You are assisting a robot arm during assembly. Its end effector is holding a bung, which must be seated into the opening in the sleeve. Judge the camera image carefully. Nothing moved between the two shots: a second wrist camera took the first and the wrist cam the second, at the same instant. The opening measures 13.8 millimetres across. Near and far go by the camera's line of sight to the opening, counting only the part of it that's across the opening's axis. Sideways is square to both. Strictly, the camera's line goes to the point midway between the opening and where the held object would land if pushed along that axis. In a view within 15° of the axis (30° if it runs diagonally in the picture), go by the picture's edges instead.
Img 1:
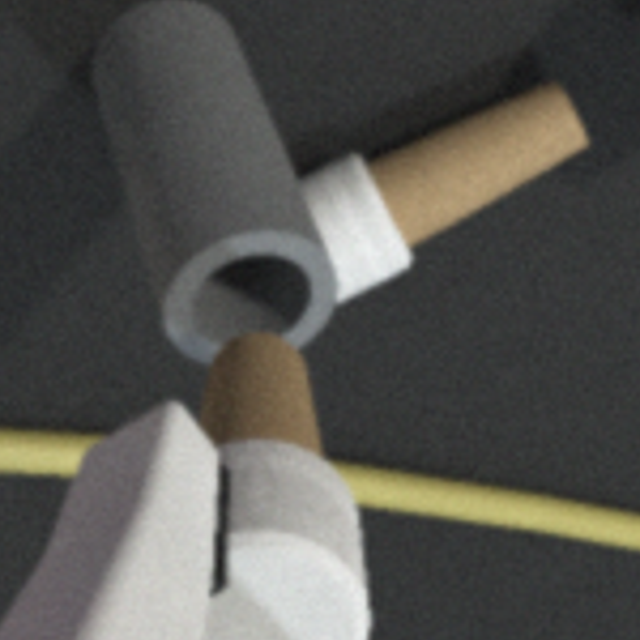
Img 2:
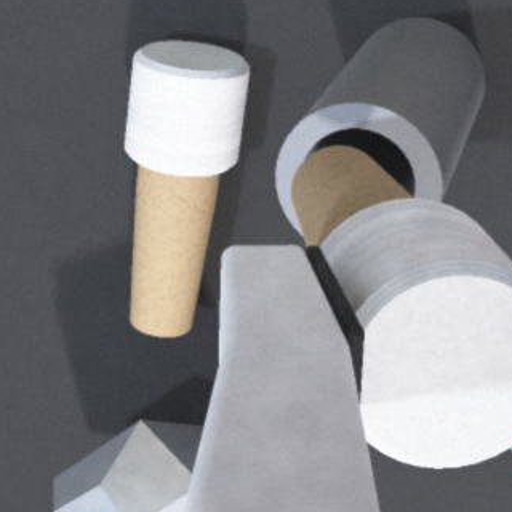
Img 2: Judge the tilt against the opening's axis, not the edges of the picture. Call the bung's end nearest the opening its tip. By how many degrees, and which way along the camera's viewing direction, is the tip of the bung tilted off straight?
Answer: 12° away from the camera
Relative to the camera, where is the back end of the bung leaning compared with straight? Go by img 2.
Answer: Toward the camera
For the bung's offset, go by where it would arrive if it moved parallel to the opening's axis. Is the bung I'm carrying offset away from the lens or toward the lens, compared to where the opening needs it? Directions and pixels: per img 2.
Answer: It's offset toward the lens.
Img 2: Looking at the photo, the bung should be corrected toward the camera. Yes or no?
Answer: No
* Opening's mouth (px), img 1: (252, 302)
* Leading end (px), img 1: (257, 376)
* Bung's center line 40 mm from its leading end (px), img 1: (258, 585)
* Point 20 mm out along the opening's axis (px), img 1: (298, 428)
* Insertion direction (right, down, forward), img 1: [-0.24, -0.68, 0.69]
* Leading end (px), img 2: (336, 189)
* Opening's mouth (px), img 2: (357, 183)
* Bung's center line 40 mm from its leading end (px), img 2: (431, 336)
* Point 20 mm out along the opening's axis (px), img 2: (321, 241)
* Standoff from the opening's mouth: 0.0099 m
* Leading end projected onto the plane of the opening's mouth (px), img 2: (353, 163)
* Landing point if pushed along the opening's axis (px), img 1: (236, 316)
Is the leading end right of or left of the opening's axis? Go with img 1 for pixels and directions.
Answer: Left
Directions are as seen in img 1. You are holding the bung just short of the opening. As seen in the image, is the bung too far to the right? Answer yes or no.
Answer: No
